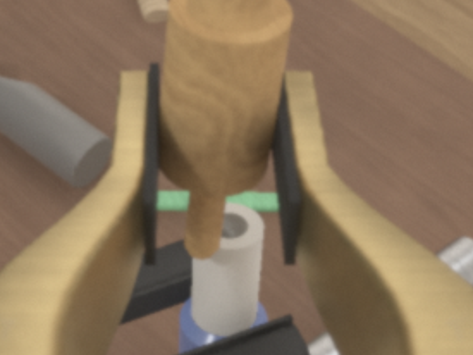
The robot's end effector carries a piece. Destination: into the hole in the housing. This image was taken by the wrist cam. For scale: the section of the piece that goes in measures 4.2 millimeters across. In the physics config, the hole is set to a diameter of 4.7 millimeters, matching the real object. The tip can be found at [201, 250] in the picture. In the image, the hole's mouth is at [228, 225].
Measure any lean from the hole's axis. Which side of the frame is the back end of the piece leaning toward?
Right
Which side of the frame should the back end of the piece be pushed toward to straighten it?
Left
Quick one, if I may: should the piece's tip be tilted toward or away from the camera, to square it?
Toward
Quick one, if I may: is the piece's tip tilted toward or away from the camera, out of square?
Away
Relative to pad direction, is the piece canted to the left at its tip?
Yes
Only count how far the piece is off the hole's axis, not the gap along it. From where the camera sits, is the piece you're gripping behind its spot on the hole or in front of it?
In front
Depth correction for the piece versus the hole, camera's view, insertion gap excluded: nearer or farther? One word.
farther
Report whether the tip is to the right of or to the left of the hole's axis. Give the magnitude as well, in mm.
Left, 3 mm
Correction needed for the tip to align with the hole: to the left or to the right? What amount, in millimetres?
Right, 3 mm
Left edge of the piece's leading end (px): [188, 249]
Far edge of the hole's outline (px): [229, 212]
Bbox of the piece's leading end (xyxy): [188, 241, 213, 259]
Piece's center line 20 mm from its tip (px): [217, 113]
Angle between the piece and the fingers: 87°
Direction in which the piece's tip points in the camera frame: [-0.08, 0.79, 0.61]
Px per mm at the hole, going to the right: 8.3
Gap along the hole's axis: 1 mm
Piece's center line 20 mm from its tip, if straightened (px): [206, 108]
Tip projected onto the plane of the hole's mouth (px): [200, 258]
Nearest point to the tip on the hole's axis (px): [229, 218]
